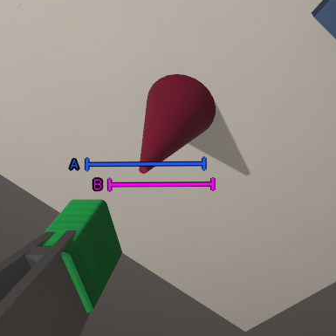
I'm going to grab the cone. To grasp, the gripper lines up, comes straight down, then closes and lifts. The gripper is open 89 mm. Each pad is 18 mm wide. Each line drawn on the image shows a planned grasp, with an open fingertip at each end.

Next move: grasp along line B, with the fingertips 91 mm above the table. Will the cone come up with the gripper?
No
